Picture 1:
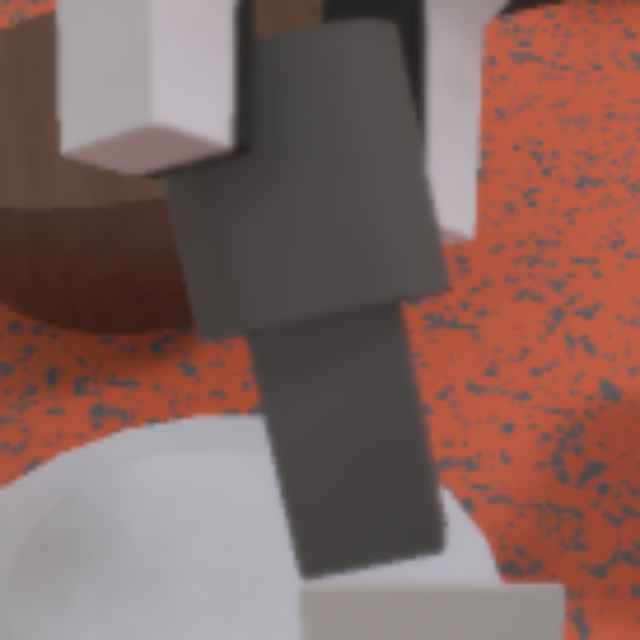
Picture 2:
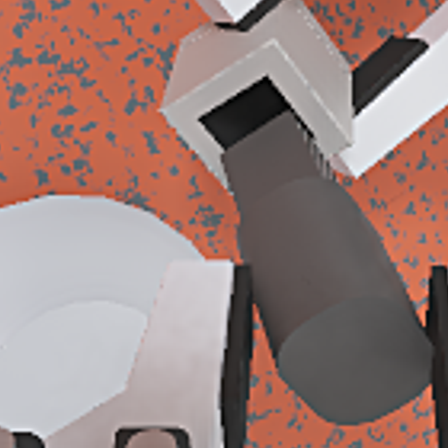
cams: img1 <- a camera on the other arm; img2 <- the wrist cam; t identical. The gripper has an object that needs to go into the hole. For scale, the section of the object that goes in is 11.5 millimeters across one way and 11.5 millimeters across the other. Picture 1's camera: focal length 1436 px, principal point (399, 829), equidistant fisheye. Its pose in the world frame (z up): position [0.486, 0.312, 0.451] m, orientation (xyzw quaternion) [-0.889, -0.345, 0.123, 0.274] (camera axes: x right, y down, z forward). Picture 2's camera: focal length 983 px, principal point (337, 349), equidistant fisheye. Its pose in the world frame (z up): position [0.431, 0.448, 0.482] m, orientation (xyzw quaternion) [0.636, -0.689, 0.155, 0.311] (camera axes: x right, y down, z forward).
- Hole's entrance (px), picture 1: (429, 583)
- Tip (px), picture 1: (377, 555)
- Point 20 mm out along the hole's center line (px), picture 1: (429, 337)
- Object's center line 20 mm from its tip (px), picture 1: (325, 310)
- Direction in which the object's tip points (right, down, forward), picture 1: [0.20, 0.92, 0.33]
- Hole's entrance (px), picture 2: (257, 128)
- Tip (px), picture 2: (274, 157)
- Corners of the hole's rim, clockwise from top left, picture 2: (197, 118), (267, 74), (316, 138), (247, 178)
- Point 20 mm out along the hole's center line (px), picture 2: (247, 207)
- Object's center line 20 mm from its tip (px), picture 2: (311, 246)
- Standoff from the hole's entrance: 2.3 mm
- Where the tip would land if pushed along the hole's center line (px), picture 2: (275, 149)
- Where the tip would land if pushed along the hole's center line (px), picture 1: (377, 583)

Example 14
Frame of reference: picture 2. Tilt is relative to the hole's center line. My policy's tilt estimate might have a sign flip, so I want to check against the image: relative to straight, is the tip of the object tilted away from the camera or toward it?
The tip is tilted toward the camera.

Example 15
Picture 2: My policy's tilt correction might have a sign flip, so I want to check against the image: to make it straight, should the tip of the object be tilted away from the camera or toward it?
The tip should be tilted away from the camera.

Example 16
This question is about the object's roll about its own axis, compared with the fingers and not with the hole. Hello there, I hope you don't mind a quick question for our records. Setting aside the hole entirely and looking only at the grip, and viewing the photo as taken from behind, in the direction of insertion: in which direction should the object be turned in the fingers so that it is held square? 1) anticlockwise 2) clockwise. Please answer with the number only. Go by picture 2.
2

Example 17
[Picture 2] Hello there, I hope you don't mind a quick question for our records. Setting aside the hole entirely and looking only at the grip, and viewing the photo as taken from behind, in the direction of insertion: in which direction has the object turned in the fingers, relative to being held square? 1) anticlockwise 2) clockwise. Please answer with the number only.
1

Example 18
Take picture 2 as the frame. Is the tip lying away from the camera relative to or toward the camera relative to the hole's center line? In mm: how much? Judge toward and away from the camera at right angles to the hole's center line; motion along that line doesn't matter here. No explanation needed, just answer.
3.0 mm away

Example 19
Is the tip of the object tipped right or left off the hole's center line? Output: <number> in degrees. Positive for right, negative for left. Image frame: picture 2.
-16

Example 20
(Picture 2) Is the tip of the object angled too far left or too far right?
Too far left
